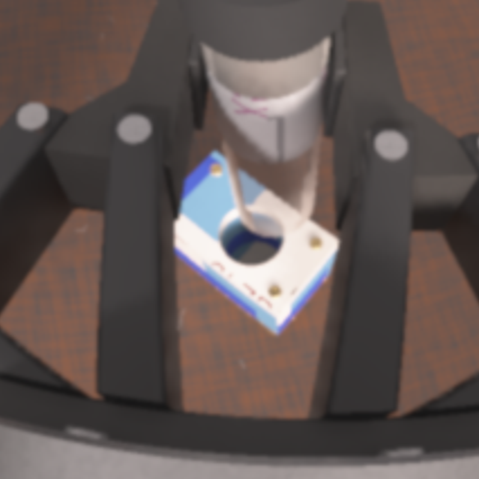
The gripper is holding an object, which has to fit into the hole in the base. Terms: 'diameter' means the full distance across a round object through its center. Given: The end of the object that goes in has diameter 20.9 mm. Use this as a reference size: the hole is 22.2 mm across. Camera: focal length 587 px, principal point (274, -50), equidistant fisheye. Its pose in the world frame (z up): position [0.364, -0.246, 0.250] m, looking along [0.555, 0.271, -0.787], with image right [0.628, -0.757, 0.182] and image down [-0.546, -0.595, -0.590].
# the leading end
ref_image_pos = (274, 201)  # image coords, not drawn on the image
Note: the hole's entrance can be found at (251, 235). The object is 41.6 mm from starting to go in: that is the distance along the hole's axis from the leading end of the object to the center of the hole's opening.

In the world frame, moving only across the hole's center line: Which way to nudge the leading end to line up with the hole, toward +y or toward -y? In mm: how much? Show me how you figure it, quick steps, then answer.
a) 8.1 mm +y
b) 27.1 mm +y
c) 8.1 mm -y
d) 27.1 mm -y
Move to the right ≈ -7.5 mm, along [0.69, -0.71, 0.18]
Move away from the viewer ≈ 4.2 mm, along [0.73, 0.67, -0.17]
y: -7.5 × -0.71 + 4.2 × 0.67 = 8.1 mm
Answer: a

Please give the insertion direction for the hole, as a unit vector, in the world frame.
[0.00, -0.24, -0.97]

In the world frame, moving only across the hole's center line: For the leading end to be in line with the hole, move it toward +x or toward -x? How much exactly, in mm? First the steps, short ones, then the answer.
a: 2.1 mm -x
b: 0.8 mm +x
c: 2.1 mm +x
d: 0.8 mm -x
Move to the right ≈ -7.5 mm, along [0.69, -0.71, 0.18]
Move away from the viewer ≈ 4.2 mm, along [0.73, 0.67, -0.17]
x: -7.5 × 0.69 + 4.2 × 0.73 = -2.1 mm
Answer: a

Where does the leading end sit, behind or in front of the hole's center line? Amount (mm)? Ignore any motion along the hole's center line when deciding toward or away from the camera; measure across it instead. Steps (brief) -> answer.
Leading end at (274, 201), hole at (251, 235)
Gap along the axis ≈ 41.6 mm
Pushed straight in, it lands at (275, 245)
Its miss has a component of 11.6 px toward the viewer
Scale that way ≈ 2.77 px/mm
Offset = 11.6 / 2.77 = 4.2 mm
Answer: In front, 4.2 mm

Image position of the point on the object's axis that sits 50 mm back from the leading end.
(269, 112)

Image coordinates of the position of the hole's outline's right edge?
(284, 233)

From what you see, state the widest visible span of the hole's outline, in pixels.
67 px

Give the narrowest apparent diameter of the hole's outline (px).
60 px

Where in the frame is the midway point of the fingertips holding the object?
(269, 32)

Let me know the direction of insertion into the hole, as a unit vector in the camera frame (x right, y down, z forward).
[0.01, 0.72, 0.70]

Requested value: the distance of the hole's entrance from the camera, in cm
20.3 cm
